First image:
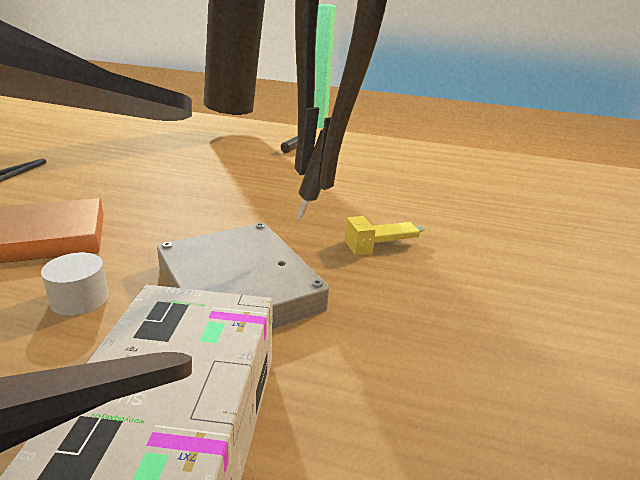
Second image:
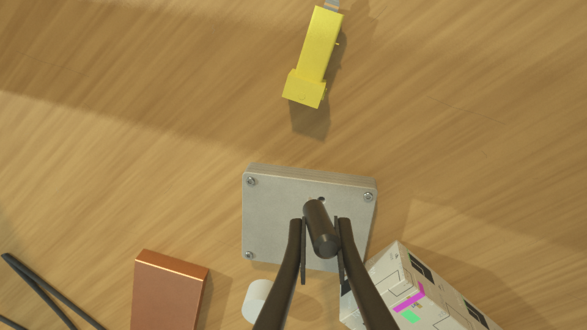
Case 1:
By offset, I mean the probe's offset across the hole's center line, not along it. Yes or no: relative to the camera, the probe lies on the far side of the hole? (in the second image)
No
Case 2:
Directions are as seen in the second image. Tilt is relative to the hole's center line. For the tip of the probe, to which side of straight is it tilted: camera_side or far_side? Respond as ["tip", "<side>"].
["tip", "far_side"]
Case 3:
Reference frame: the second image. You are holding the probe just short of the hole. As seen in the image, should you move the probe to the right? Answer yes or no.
Yes
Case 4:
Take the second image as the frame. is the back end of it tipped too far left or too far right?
right
